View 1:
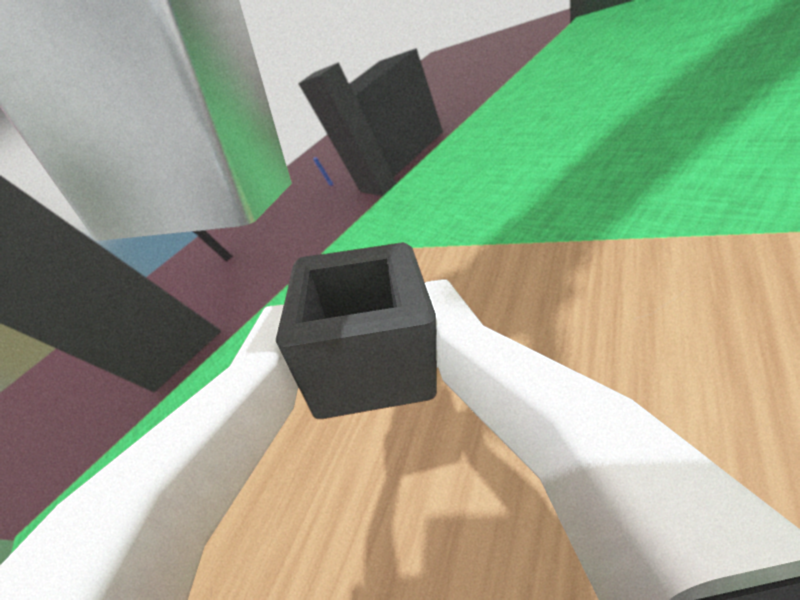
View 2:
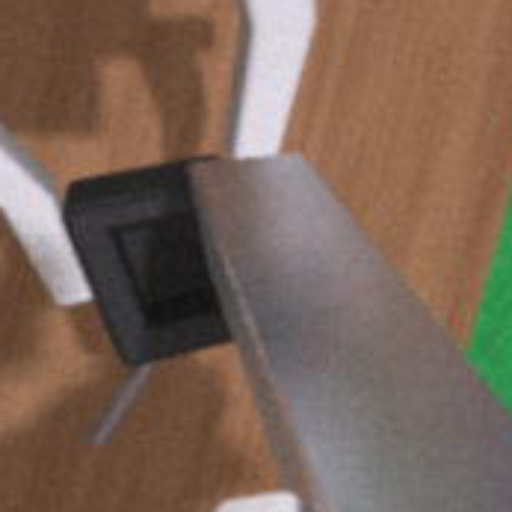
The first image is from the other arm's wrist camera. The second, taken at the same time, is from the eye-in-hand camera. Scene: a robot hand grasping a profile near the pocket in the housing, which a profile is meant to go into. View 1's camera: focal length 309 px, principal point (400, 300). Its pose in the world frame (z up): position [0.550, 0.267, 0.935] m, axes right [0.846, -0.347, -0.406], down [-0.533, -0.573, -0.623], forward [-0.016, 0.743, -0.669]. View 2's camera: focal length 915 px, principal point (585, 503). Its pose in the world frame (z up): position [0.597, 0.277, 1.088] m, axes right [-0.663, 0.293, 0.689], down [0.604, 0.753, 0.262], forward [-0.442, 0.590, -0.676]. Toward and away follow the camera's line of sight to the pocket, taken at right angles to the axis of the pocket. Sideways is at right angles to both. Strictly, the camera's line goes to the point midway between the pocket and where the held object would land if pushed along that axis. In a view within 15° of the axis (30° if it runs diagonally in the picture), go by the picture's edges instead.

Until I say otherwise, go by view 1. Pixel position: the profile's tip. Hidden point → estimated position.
(208, 206)
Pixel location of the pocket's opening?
(348, 283)
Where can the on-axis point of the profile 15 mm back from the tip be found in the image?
(152, 80)
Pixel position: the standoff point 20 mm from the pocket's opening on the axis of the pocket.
(328, 201)
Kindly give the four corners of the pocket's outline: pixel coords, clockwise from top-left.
(308, 267), (386, 255), (397, 304), (300, 319)
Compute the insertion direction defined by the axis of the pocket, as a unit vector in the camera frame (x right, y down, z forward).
[0.09, 0.77, 0.63]
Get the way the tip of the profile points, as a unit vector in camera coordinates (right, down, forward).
[0.09, 0.81, 0.57]
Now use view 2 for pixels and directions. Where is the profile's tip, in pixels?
(258, 215)
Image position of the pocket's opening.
(183, 270)
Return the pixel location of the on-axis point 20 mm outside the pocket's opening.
(190, 297)
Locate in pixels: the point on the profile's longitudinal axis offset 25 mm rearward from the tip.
(282, 260)
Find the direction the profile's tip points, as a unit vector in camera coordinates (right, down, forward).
[-0.42, -0.52, 0.75]
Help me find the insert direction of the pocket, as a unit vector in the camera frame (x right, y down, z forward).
[-0.41, -0.46, 0.79]
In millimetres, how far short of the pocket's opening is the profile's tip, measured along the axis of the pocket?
26.6 mm
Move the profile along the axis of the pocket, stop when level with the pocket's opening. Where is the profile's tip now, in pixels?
(241, 188)
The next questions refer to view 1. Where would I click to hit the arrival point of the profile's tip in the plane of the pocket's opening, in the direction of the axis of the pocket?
(272, 333)
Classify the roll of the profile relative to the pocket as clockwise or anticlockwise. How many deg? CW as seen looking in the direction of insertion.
clockwise, 6°
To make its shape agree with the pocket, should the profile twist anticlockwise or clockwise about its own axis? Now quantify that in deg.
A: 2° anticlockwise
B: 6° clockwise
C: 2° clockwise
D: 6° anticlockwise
D
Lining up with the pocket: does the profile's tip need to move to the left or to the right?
right
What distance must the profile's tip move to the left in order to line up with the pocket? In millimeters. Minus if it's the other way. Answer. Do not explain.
-18.5
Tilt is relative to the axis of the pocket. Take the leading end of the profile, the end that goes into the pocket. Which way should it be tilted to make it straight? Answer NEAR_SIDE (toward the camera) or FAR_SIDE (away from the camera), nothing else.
FAR_SIDE
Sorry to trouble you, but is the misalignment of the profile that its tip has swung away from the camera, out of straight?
No
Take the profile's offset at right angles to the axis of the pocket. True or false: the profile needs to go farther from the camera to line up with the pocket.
True
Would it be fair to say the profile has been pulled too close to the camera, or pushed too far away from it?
pulled
